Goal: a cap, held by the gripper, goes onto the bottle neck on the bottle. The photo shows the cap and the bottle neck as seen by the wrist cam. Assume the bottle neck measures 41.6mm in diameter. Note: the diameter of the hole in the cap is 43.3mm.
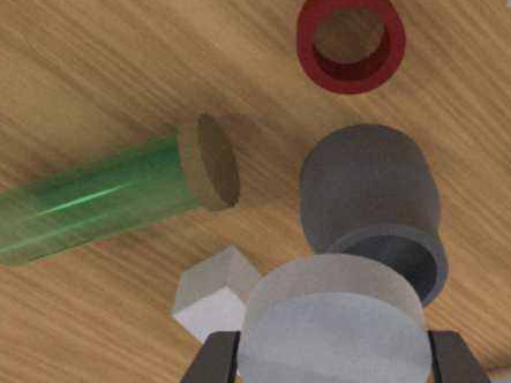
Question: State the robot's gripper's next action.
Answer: Tilt the cap's back end 3° right, pivoting on its leading end. Shift the cap 15.9 mm right and 9.0 mm away from the camera. Then guide it straight on.
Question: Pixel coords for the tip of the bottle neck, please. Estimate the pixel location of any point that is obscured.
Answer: (383, 277)
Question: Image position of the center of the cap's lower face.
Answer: (333, 322)
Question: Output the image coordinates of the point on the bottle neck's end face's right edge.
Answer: (446, 269)
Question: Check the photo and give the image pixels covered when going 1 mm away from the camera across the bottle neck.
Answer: 2.4
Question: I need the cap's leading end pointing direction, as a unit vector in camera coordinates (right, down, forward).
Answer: [0.01, -0.45, 0.89]
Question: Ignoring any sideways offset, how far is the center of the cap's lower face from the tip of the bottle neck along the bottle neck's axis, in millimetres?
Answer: 22.5 mm
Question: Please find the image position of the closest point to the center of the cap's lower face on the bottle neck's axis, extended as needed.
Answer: (394, 337)
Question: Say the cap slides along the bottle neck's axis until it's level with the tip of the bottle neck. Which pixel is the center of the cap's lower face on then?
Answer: (329, 262)
